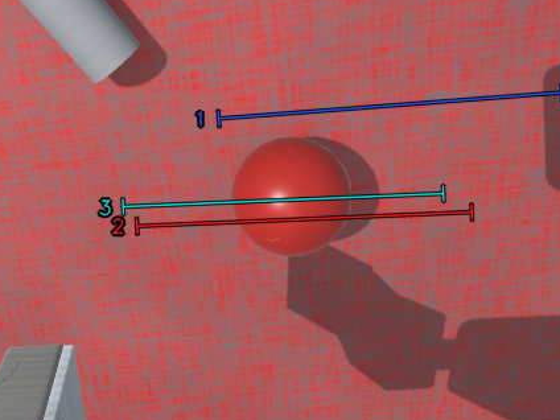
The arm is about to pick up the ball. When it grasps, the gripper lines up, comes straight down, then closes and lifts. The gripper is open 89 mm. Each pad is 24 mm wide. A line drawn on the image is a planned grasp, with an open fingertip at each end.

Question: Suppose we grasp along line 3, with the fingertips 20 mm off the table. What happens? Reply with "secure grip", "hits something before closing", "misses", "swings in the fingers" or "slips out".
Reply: secure grip
